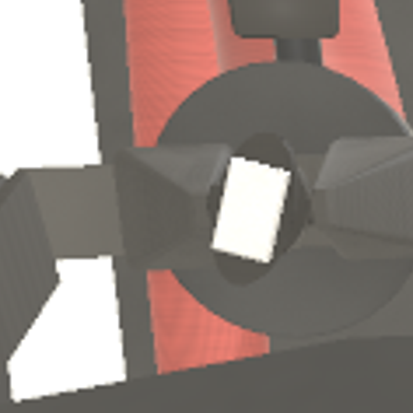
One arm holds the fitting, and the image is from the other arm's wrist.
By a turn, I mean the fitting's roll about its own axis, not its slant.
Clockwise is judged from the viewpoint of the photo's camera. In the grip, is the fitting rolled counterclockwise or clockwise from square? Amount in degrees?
Clockwise, 18°
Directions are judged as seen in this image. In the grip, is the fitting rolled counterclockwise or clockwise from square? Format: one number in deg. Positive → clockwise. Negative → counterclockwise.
18
